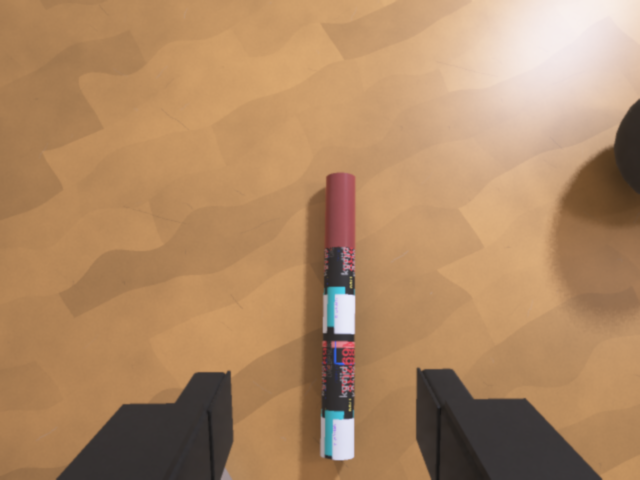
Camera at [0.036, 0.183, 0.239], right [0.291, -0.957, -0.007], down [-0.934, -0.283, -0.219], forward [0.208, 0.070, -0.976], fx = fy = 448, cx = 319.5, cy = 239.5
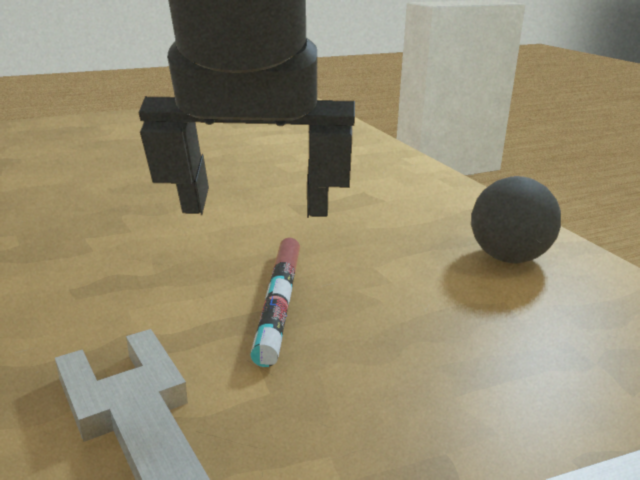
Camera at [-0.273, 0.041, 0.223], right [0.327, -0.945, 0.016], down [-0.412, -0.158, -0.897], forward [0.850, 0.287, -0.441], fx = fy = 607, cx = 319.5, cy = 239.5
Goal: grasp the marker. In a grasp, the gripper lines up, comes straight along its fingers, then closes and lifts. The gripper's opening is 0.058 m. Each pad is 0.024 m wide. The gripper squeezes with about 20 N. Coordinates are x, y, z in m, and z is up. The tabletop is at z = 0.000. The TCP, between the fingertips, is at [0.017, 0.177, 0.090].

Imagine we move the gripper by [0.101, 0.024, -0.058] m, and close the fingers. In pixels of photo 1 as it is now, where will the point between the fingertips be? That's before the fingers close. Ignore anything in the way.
[337, 166]

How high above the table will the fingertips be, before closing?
0.032 m

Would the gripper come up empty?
Yes
